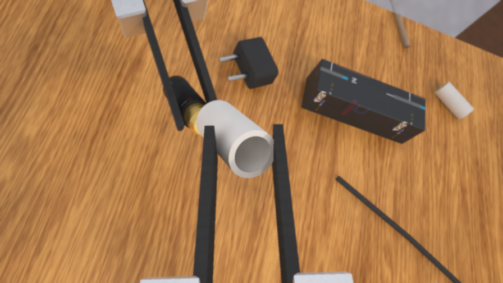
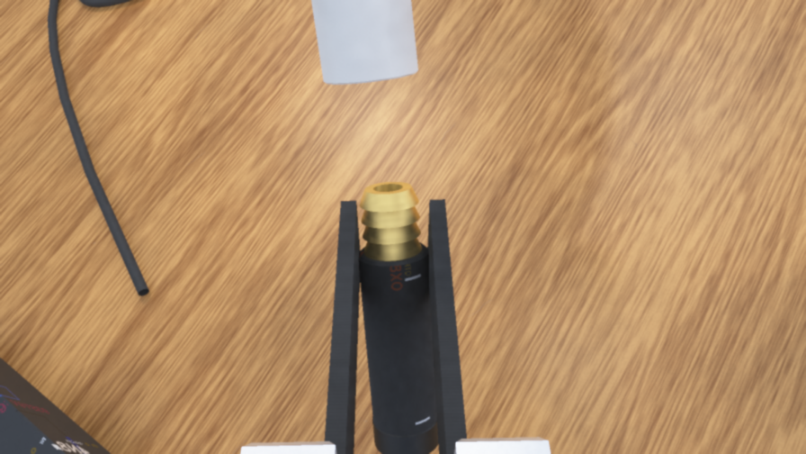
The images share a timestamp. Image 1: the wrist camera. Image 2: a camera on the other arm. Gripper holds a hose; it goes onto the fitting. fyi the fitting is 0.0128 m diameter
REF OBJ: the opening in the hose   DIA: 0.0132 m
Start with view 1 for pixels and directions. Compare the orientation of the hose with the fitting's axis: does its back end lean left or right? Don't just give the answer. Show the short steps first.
Leading end at [216, 120]
30 mm back along its center line: [245, 147]
If it were straight, that would be at [242, 150]
The difference has a component of 3.4 px right
At about 2.73 px/mm, that's 3.4 / 2.73 = 1.2 mm
Its back end leans asin(1.2 / 30) = 2° that way, so its leading end points left
Final answer: right

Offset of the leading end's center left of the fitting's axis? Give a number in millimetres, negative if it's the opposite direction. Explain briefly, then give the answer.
Leading end at [216, 120], fitting at [204, 125]
Gap along the axis ≈ 24.2 mm
Pushed straight on, it lands at [200, 102]
Its miss has a component of 2.0 px left
Scale that way ≈ 2.09 px/mm
Offset = 2.0 / 2.09 = 1.0 mm
Final answer: 1.0

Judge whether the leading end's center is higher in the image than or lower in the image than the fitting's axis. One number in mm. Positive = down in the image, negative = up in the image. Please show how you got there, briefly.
Leading end at [216, 120], fitting at [204, 125]
Gap along the axis ≈ 24.2 mm
Pushed straight on, it lands at [200, 102]
Its miss has a component of 23.5 px up in the image
Scale that way ≈ 1.99 px/mm
Offset = 23.5 / 1.99 = 11.8 mm
Final answer: -11.8

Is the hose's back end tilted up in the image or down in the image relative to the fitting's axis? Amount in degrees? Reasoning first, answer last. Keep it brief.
Leading end at [216, 120]
30 mm back along its center line: [245, 147]
If it were straight, that would be at [242, 150]
The difference has a component of 2.0 px up in the image
At about 2.59 px/mm, that's 2.0 / 2.59 = 0.8 mm
Its back end leans asin(0.8 / 30) = 2° that way, so its leading end points down in the image
Final answer: 2 deg up
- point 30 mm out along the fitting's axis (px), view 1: [224, 151]
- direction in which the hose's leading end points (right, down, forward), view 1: [-0.42, -0.36, 0.84]
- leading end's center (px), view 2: [371, 77]
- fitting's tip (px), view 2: [388, 187]
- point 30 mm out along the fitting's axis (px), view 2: [376, 41]
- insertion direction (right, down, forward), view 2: [0.07, 0.95, 0.31]
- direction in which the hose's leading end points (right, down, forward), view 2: [0.11, 0.94, 0.33]
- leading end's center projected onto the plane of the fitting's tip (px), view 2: [381, 203]
